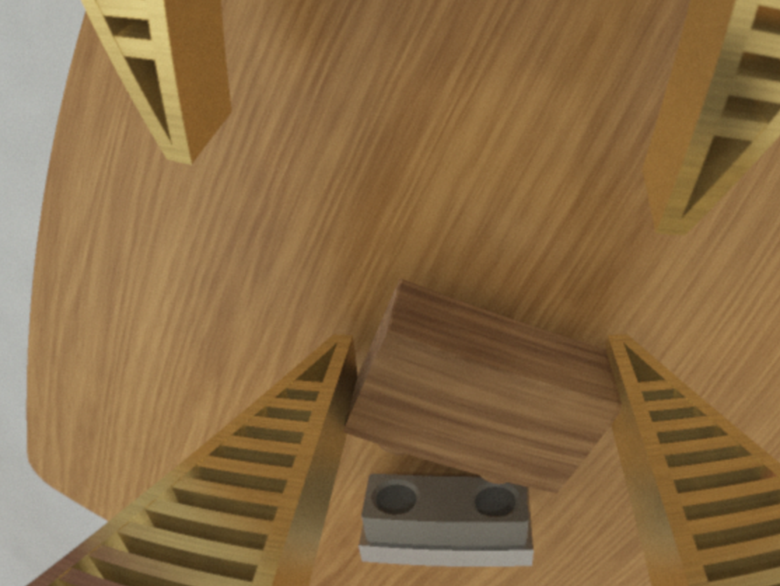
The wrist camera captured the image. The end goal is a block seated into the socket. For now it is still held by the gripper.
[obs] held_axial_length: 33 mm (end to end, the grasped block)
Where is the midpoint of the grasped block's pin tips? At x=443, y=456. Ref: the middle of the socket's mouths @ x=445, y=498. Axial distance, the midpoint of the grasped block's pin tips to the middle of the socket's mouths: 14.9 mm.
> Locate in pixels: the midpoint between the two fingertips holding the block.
x=480, y=365

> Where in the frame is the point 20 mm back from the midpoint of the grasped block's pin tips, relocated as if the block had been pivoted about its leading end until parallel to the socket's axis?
x=439, y=385

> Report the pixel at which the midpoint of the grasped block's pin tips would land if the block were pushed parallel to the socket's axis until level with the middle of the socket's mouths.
x=445, y=499

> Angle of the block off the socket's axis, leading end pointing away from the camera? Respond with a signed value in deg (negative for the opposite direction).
3

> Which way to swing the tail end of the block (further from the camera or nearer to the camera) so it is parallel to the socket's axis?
further

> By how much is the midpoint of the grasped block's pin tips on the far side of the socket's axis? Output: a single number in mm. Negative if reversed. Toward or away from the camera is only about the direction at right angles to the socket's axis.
0

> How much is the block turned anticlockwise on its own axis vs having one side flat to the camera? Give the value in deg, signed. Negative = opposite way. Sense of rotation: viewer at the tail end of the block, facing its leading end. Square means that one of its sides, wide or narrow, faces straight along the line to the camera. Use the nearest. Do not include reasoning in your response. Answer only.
19

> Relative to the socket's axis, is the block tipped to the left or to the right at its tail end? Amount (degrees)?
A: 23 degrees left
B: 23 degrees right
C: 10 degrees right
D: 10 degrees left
B
